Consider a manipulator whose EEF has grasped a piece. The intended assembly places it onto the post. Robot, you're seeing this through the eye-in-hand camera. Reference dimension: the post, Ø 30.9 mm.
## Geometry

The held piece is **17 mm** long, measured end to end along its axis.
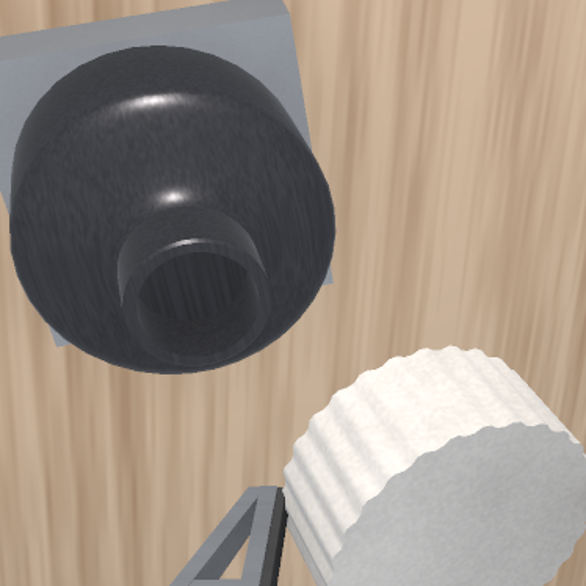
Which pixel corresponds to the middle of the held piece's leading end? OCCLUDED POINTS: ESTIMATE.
[412, 462]
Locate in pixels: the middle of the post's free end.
[199, 305]
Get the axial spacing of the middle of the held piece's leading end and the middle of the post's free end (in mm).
86.5
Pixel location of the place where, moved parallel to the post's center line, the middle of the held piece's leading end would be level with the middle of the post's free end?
[289, 210]
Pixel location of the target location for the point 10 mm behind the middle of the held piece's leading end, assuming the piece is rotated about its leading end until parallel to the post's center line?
[434, 507]
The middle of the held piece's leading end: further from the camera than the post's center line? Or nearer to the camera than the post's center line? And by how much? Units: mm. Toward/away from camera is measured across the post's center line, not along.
14.6 mm nearer
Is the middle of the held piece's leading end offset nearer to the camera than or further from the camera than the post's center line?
nearer
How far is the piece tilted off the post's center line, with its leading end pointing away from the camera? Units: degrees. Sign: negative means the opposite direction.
-5
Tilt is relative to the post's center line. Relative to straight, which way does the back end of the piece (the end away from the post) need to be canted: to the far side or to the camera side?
Camera side
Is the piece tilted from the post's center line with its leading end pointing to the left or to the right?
left
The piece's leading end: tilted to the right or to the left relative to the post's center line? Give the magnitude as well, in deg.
7° left
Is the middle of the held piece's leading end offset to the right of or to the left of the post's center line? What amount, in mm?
24.2 mm right
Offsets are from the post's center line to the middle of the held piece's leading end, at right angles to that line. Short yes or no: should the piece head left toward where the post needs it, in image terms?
Yes
